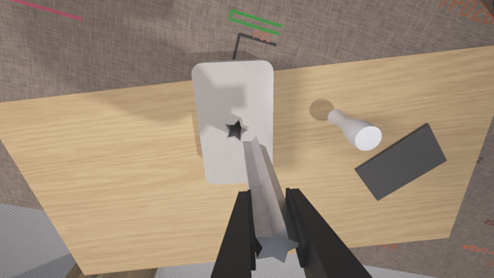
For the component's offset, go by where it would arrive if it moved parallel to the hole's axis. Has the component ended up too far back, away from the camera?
Yes
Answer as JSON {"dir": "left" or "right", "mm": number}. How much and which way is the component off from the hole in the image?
{"dir": "right", "mm": 13.9}
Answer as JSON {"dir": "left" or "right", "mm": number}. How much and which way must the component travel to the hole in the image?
{"dir": "left", "mm": 13.9}
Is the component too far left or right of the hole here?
right
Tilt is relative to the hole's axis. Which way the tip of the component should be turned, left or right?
It should be turned to the right.
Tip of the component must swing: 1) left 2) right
2
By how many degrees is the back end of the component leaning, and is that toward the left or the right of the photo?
2°, toward the right.
